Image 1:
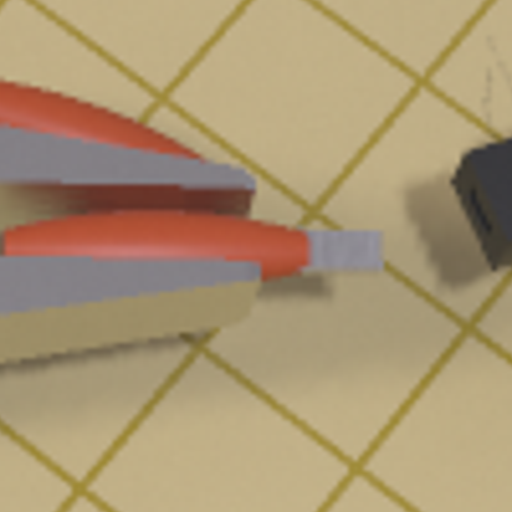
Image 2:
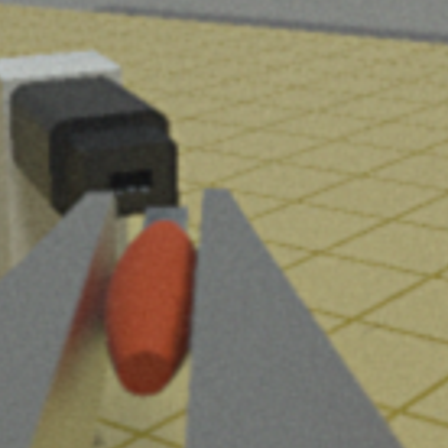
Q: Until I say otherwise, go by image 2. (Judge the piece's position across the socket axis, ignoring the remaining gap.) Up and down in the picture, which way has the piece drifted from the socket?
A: Down

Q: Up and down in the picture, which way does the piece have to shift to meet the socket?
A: Up

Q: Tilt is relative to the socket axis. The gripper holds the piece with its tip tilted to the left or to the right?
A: The tip is tilted to the right.

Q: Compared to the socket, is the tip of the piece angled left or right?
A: Right.

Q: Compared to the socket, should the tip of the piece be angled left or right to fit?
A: Left.

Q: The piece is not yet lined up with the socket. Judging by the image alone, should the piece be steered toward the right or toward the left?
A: Toward the left

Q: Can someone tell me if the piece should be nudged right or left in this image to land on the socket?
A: It should be nudged left.
